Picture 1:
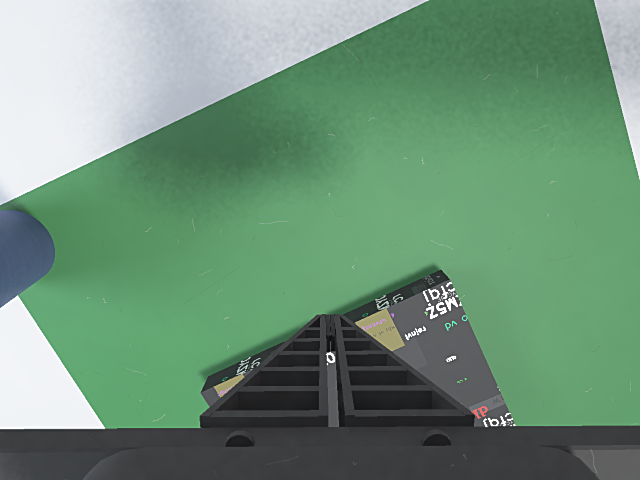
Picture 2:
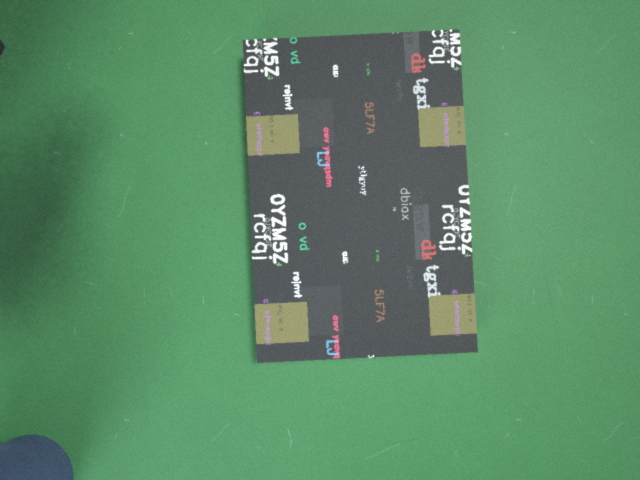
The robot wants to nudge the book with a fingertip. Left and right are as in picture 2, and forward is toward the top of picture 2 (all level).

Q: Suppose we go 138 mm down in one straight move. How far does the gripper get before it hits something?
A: All the way
